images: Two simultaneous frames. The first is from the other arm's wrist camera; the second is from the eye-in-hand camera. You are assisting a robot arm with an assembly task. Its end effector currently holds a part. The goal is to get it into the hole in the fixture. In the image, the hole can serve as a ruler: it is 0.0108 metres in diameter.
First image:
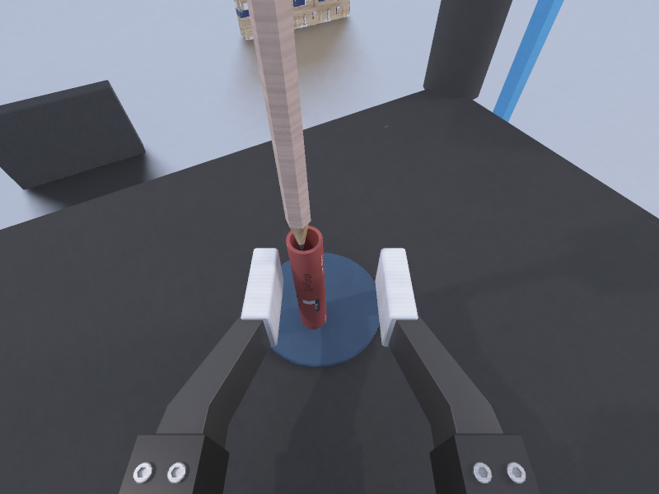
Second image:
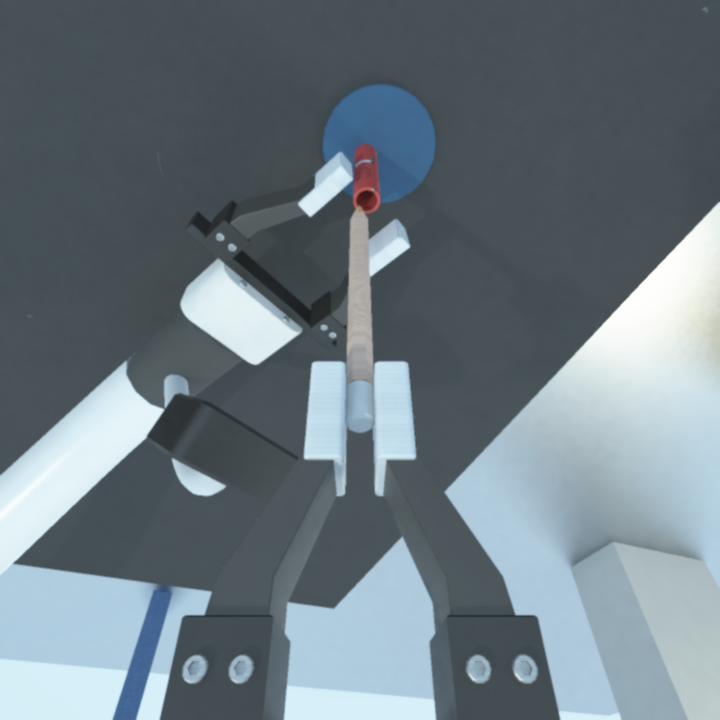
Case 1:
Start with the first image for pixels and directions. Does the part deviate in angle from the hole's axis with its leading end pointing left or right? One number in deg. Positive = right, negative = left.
0.0

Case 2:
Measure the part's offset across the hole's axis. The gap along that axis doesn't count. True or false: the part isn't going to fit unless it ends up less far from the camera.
False

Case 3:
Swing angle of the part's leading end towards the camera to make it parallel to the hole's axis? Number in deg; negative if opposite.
-0.2

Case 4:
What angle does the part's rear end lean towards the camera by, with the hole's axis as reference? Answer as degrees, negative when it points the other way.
-0.2

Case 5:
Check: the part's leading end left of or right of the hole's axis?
left

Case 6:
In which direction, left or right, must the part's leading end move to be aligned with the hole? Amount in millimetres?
right, 1 mm
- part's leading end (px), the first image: (302,248)
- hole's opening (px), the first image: (304,239)
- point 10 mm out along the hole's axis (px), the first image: (302,221)
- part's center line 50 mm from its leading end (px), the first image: (285,123)
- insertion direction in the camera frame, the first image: [0.02, 0.60, 0.80]
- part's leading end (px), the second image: (359,205)
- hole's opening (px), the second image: (366,200)
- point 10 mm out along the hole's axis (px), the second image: (366,209)
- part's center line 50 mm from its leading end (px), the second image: (359,255)
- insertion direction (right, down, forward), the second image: [0.00, -0.68, 0.74]
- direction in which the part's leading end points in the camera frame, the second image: [0.00, -0.67, 0.74]
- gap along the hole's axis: 0 mm
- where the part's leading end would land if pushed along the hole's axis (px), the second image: (359,205)
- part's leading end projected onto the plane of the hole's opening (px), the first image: (302,249)

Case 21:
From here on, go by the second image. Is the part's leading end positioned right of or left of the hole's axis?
left

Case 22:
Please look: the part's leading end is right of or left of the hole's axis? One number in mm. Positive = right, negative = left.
-4
